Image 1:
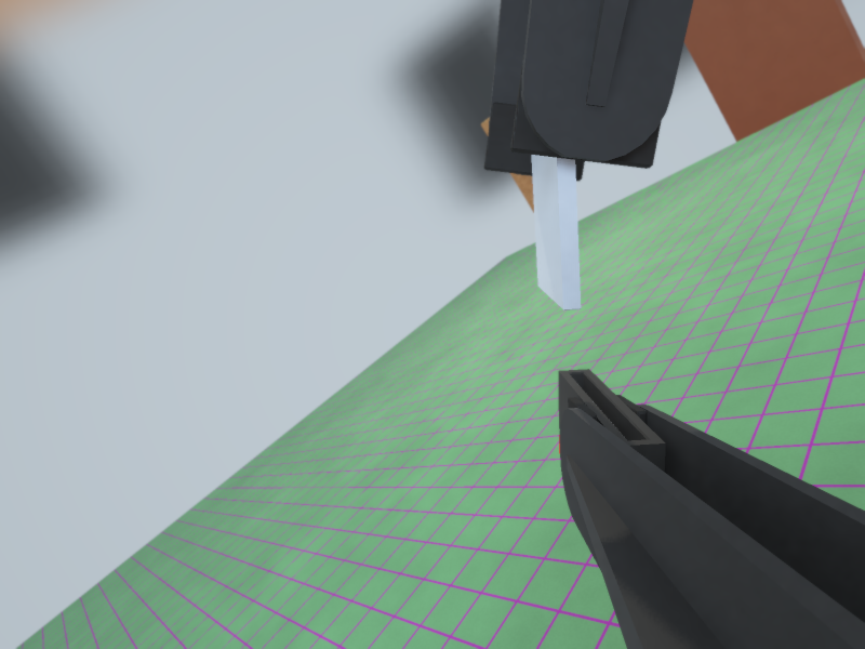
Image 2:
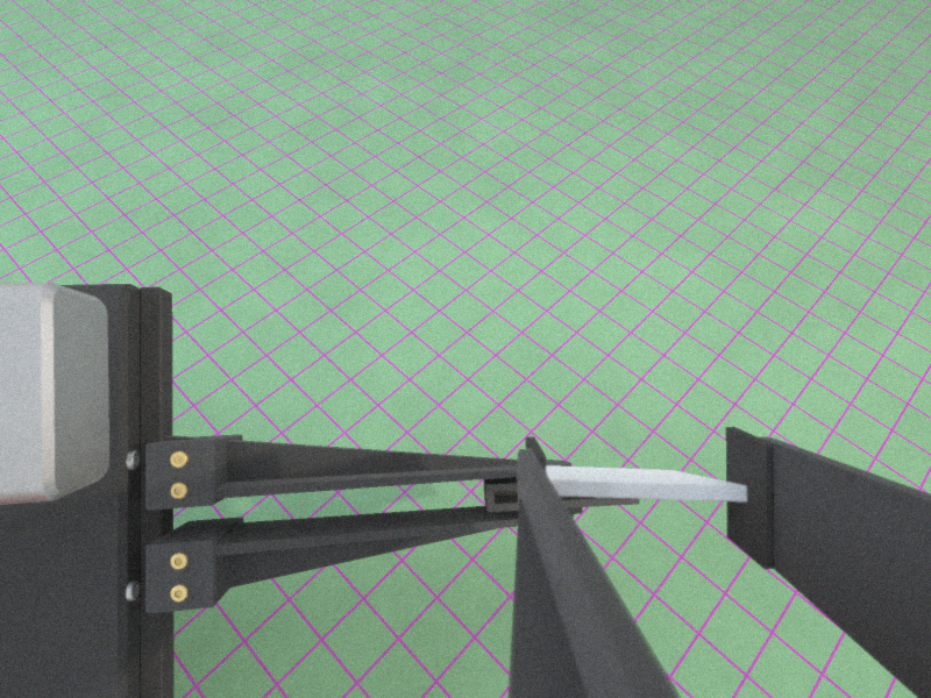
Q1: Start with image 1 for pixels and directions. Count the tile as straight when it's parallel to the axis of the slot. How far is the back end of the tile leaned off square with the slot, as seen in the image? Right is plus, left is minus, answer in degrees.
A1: -2°
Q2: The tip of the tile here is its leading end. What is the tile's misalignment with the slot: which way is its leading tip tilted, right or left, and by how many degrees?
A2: Right, 2 degrees
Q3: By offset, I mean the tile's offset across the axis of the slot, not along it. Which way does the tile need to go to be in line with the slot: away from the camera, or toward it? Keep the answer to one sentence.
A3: It needs to go toward the camera.
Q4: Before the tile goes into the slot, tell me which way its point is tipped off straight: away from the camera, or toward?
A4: Toward
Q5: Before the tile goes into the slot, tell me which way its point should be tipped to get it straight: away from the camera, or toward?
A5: Away
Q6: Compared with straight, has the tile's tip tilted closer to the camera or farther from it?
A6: Closer to the camera.
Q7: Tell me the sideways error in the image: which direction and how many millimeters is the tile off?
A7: Left, 9.5 mm
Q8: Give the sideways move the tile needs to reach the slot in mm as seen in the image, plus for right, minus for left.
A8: +9.5 mm
